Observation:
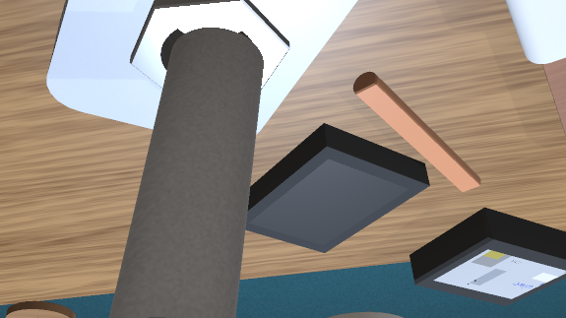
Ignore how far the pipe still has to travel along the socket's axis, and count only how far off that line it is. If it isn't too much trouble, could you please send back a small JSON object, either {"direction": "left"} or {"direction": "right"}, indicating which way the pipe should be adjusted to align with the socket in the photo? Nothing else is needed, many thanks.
{"direction": "left"}

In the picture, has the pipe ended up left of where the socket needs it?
No

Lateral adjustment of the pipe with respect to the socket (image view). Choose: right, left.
Left

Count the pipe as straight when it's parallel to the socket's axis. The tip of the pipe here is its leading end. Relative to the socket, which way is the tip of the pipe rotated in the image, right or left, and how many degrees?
Right, 7 degrees

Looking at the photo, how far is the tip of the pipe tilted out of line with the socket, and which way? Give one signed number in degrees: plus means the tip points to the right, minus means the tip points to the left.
7°
